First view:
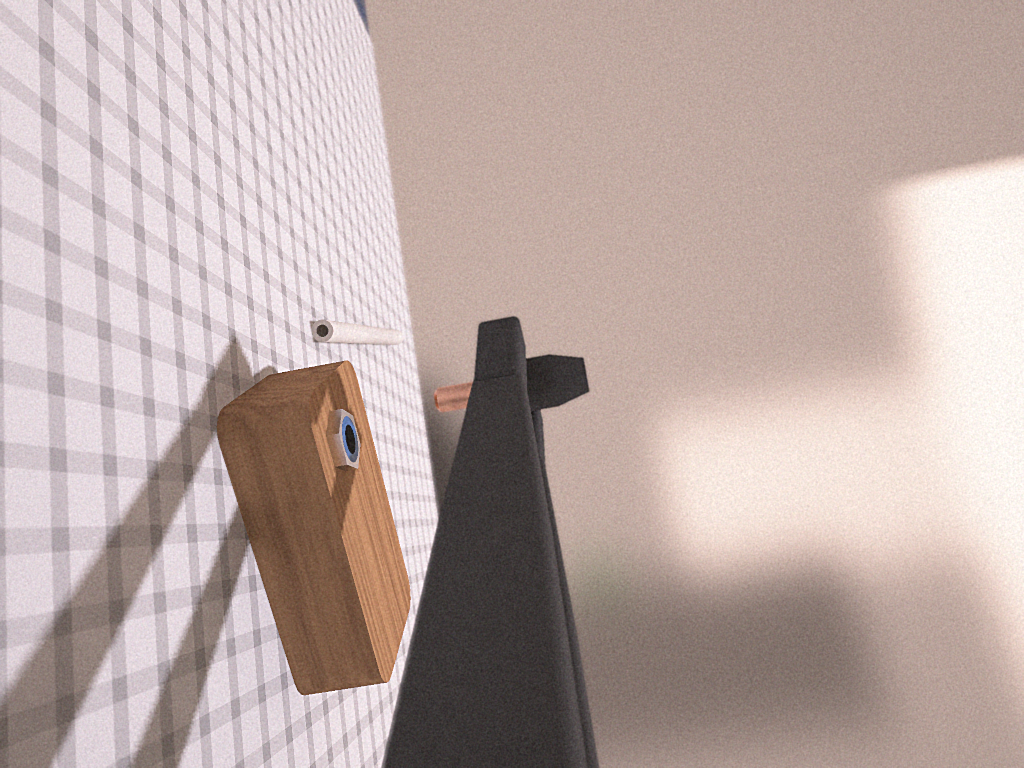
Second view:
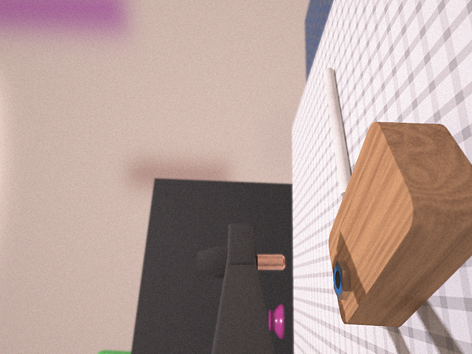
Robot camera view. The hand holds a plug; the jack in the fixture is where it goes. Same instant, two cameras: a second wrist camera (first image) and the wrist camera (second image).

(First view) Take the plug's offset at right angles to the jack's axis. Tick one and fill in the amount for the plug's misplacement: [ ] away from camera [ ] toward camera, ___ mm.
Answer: Away from camera, 6 mm
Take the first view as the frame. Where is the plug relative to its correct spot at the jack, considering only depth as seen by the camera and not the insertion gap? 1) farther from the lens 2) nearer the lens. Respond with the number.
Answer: 1
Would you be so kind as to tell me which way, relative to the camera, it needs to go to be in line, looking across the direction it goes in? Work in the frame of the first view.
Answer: Toward the camera
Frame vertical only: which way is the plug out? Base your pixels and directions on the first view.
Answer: Toward the top
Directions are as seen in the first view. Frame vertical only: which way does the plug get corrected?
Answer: Toward the bottom
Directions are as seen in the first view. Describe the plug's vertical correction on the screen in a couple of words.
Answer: Move it down
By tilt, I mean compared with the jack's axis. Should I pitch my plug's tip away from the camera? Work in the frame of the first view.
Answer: No.
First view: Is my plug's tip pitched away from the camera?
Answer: Yes.
